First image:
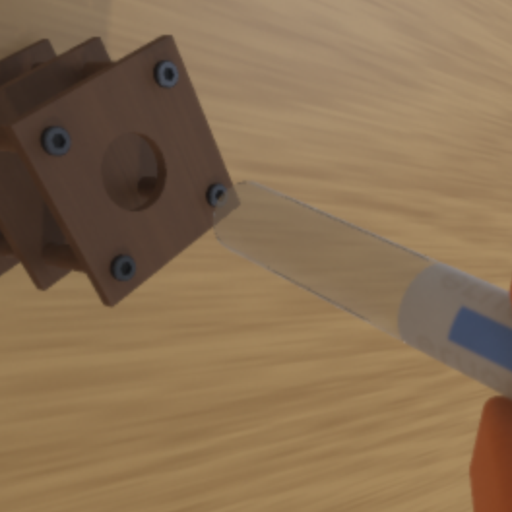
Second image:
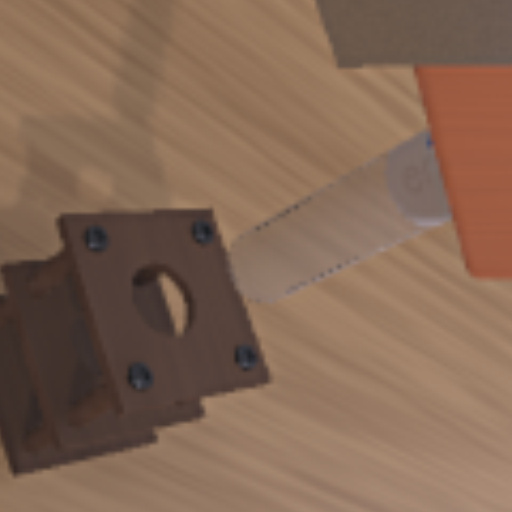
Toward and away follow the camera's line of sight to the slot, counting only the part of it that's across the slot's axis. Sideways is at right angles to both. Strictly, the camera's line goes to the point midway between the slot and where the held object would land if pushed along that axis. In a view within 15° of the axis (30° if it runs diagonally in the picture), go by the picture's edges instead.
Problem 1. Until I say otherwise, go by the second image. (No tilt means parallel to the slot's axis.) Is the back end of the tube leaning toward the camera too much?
Yes
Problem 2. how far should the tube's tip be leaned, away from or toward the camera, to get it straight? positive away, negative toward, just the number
-13°
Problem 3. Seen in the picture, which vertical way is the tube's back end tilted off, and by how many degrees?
Down, 2°
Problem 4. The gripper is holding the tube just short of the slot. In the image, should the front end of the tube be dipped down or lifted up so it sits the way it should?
down
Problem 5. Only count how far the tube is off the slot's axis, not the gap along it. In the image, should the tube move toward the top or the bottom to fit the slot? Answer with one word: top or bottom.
top
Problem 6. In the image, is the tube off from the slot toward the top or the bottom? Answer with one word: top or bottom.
bottom
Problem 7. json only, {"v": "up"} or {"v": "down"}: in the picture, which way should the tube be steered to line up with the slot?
{"v": "up"}
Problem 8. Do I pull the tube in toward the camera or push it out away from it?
Push it out away from the camera, 4 mm.
